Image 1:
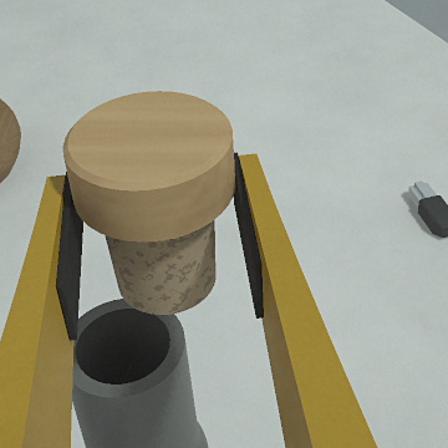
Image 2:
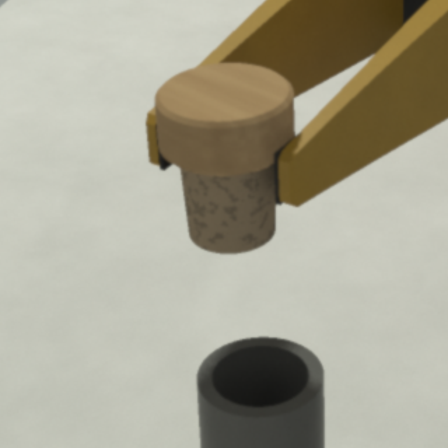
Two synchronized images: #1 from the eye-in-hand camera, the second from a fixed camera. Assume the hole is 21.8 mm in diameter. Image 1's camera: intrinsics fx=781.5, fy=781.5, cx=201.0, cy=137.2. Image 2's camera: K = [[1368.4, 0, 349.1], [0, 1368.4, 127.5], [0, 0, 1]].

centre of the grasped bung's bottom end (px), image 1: (167, 277)
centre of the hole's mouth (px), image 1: (122, 344)
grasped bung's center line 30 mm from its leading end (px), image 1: (150, 155)
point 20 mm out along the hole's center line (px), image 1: (109, 282)
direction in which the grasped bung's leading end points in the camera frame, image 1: [0.07, 0.82, 0.57]
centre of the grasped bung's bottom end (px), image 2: (232, 230)
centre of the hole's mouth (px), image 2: (260, 375)
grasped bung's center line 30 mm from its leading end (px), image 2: (225, 110)
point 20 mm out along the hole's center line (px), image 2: (258, 302)
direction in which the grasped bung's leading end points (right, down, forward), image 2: [0.01, 0.88, 0.48]
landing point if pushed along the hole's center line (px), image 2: (236, 335)
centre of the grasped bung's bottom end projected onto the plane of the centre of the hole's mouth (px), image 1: (181, 371)
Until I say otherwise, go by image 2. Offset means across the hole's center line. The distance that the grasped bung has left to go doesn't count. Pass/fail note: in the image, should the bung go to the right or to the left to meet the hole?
To the right
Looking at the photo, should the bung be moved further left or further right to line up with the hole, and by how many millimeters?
Further right, 5 mm
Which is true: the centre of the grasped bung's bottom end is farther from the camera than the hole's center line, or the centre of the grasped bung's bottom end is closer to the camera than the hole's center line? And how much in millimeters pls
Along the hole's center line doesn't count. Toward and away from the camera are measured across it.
farther, 15 mm
